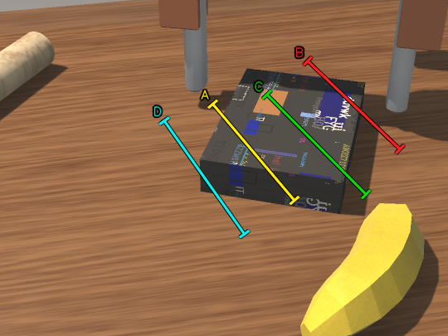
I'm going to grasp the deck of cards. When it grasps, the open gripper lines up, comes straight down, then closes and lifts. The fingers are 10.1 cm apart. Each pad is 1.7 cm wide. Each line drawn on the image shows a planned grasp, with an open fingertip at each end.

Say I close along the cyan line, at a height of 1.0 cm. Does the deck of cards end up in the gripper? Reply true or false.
false
